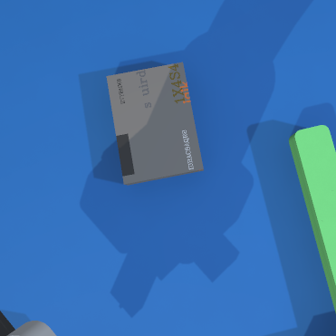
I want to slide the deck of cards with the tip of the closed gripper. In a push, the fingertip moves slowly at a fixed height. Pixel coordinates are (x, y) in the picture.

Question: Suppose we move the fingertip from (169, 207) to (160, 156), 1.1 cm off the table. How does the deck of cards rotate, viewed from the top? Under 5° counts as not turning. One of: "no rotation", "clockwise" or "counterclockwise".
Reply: no rotation
